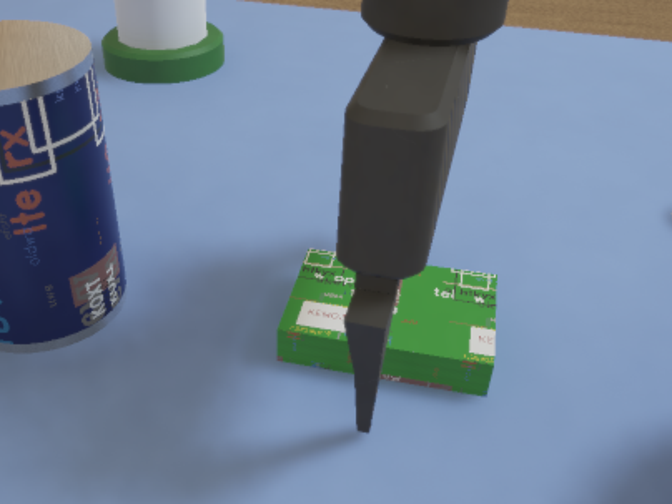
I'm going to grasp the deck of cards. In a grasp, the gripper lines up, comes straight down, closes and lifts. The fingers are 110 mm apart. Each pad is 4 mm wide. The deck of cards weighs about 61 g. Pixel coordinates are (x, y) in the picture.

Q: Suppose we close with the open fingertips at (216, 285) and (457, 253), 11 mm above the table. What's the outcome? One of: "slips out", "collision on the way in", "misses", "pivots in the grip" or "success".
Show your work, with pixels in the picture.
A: Way in: clear.
The fingers overlap it by 5 mm from their tips.
They meet a corner or a slope.
That's too steep for friction to hold.
Answer: slips out
